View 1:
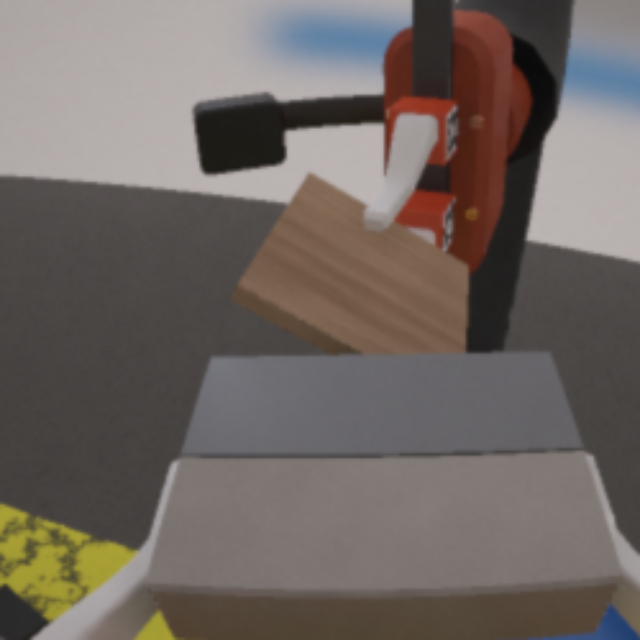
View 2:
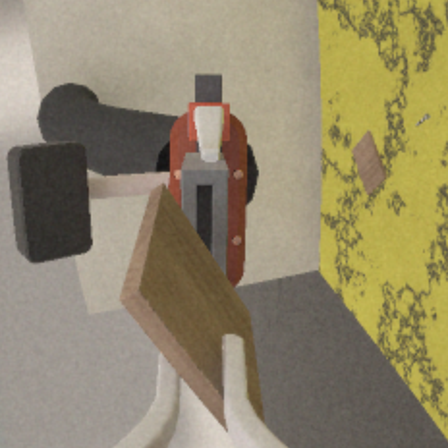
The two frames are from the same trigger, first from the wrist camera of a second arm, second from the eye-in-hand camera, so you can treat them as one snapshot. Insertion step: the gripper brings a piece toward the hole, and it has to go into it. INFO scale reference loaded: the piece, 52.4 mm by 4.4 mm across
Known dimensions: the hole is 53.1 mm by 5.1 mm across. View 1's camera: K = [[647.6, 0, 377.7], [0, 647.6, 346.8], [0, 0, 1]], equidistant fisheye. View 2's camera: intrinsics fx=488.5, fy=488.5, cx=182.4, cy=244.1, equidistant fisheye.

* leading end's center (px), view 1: [349, 355]
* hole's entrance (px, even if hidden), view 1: [381, 385]
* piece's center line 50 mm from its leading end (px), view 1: [381, 243]
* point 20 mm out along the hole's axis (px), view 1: [380, 325]
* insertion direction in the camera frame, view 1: [0.01, 0.59, -0.81]
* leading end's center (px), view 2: [203, 254]
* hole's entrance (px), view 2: [204, 264]
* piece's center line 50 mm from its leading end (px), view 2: [203, 354]
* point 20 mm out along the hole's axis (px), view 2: [204, 286]
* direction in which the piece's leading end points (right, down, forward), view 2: [0.04, -0.43, 0.90]
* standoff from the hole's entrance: 9 mm
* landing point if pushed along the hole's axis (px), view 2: [203, 245]
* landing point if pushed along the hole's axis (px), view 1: [347, 384]
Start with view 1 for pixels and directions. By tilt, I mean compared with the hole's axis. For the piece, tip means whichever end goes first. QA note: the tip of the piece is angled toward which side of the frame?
Left
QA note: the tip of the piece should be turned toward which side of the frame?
Right
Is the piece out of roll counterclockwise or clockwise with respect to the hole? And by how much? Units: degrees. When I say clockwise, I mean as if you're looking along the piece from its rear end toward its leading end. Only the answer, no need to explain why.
counterclockwise, 31 degrees
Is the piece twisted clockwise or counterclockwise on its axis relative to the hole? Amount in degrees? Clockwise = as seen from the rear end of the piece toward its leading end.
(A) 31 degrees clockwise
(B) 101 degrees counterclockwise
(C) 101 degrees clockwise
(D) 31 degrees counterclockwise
D
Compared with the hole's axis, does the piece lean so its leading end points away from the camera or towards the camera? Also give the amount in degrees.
0 degrees
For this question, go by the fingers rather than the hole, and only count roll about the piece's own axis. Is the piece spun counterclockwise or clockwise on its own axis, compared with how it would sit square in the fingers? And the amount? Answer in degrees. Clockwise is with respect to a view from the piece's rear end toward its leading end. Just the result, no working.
counterclockwise, 31 degrees
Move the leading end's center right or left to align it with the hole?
right
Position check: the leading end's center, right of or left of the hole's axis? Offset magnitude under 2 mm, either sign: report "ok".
left
